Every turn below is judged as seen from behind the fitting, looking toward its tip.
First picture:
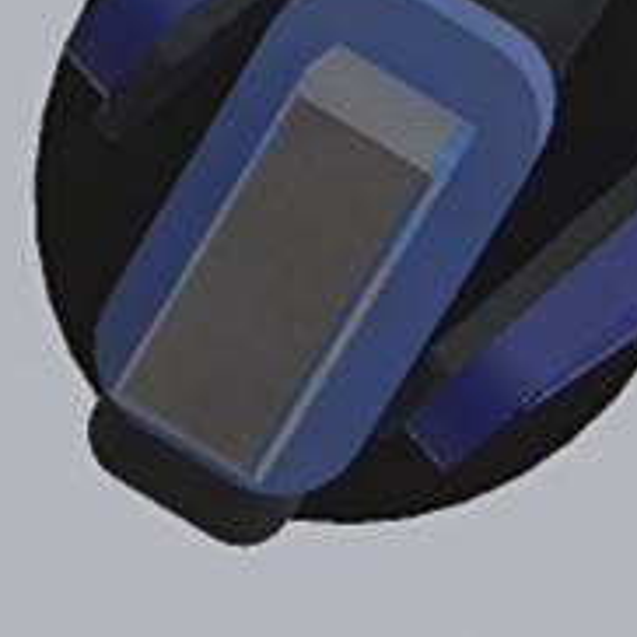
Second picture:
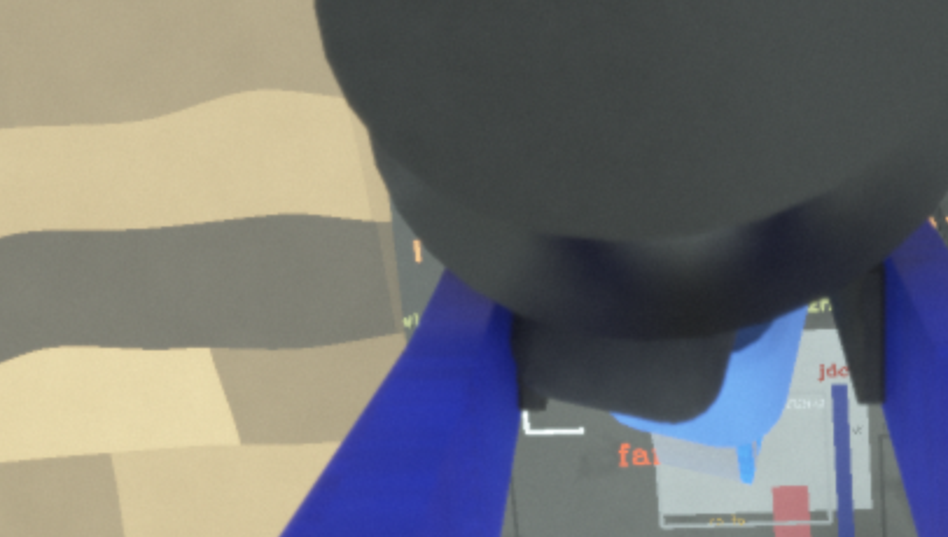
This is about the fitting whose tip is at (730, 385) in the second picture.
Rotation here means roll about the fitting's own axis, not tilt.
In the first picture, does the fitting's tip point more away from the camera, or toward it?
toward

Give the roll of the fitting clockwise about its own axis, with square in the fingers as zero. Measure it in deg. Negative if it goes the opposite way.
16
